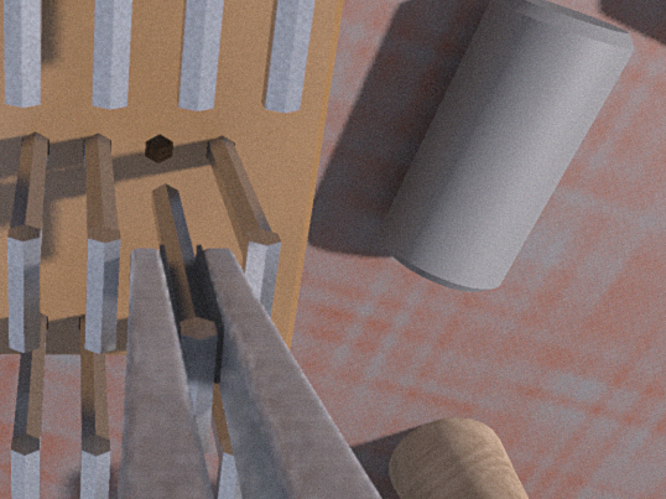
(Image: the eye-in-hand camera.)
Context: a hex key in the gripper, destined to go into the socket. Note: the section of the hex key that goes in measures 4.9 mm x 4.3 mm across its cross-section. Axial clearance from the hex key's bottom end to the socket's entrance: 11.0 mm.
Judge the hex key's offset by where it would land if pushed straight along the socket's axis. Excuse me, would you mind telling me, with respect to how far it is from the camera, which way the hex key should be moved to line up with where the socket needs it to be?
Nearer the camera

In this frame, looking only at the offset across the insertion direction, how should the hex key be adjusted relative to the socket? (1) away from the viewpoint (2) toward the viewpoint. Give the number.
2

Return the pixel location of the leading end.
(164, 196)

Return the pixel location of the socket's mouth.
(159, 149)

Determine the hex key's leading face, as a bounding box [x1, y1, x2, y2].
[151, 183, 178, 209]

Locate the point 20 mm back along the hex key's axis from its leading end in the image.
(177, 255)

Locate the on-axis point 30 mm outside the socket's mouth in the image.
(177, 229)

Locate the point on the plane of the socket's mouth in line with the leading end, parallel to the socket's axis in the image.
(158, 169)

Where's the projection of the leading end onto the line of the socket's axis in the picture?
(164, 174)

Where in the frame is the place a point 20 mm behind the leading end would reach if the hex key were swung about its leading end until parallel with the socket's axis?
(177, 256)
